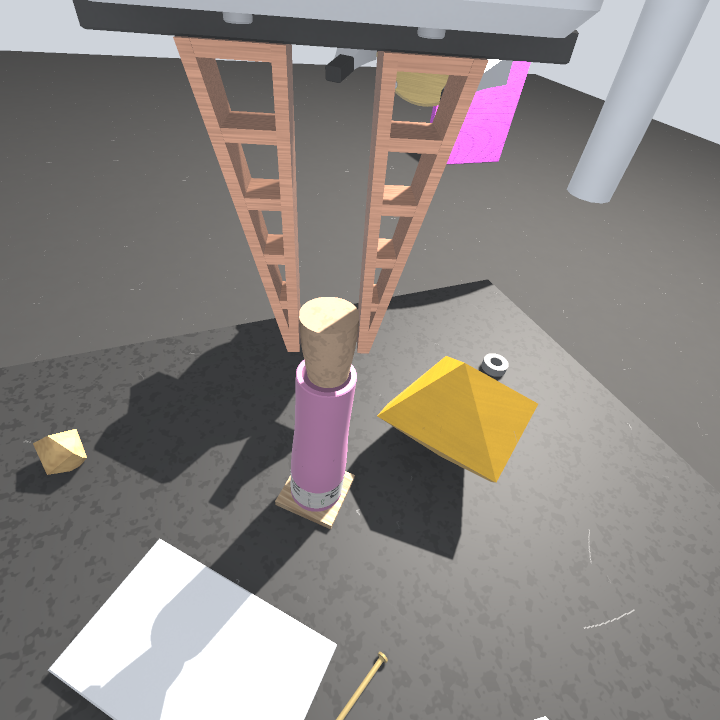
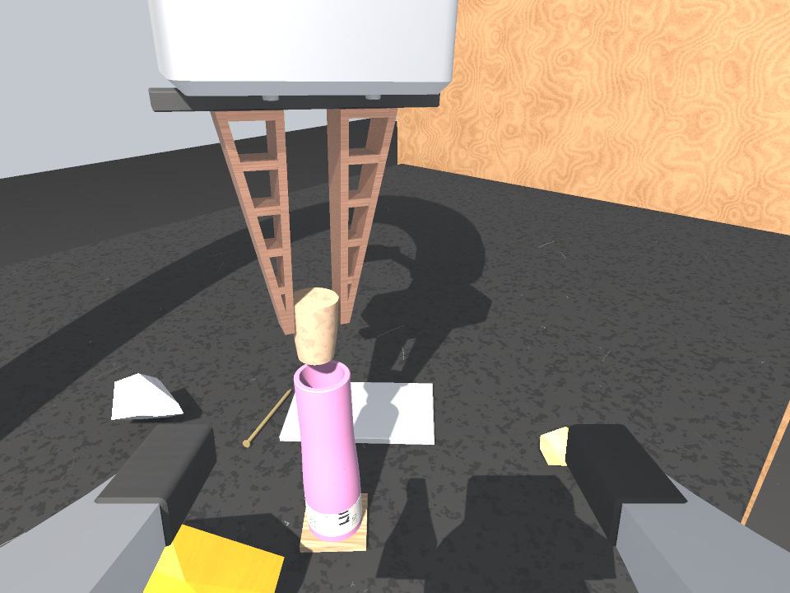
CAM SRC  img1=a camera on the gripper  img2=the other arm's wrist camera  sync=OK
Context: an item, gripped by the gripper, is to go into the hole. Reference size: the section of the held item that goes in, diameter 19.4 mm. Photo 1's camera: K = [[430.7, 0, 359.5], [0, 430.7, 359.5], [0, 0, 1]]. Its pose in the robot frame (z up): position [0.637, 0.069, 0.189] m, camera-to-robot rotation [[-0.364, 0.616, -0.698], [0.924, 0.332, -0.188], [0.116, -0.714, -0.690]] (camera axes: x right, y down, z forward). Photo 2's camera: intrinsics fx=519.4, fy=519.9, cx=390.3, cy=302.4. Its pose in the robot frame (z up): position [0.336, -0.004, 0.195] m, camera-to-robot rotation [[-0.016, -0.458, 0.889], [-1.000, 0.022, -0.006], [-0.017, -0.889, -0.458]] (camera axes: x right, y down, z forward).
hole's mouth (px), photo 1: (326, 373)
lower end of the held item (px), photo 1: (328, 372)
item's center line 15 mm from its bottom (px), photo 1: (328, 343)
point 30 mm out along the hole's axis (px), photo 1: (331, 315)
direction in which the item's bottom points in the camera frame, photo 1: [-0.07, 0.72, 0.69]
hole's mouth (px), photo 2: (321, 374)
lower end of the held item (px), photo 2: (316, 355)
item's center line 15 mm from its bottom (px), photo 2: (315, 325)
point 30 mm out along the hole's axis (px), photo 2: (316, 314)
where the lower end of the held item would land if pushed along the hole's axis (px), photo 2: (317, 367)
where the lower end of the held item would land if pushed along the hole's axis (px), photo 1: (326, 384)
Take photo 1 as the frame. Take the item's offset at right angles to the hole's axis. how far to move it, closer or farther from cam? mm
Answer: farther, 6 mm
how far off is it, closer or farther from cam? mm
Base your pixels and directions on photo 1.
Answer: closer, 6 mm
